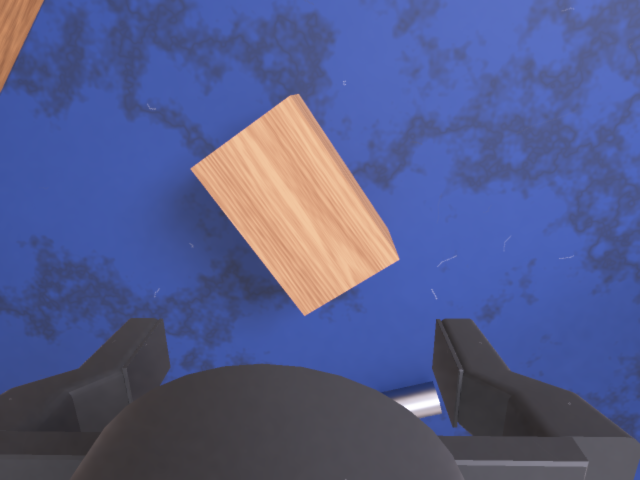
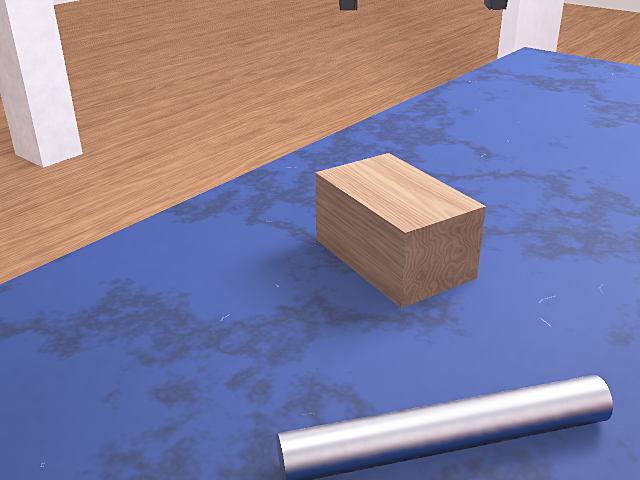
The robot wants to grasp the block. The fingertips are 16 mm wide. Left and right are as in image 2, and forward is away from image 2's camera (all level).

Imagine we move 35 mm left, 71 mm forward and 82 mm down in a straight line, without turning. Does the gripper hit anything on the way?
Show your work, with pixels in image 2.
Path of the gripper's tip: (421, 7) to (353, 104)
Height above the table: 172 mm to 89 mm
Nothing is in the way.
Answer: No
